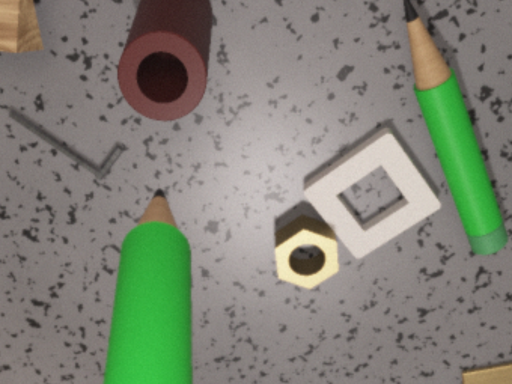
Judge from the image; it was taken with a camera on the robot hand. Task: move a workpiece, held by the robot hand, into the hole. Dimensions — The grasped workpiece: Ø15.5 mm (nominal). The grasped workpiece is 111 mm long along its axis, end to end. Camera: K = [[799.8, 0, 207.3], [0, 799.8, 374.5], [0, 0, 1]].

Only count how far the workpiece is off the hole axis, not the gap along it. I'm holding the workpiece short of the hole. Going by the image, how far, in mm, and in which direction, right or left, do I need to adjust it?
5 mm, left

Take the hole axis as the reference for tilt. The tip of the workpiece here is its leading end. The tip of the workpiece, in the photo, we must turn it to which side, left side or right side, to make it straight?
right

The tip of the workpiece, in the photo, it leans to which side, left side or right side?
left

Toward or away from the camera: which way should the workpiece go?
Toward the camera

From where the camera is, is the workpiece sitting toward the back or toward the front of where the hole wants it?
back

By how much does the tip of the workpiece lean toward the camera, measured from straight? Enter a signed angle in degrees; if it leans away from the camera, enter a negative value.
-3.3°

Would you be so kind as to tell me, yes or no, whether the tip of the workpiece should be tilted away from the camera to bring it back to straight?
No

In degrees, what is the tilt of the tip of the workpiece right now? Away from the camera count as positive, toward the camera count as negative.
+3.3°
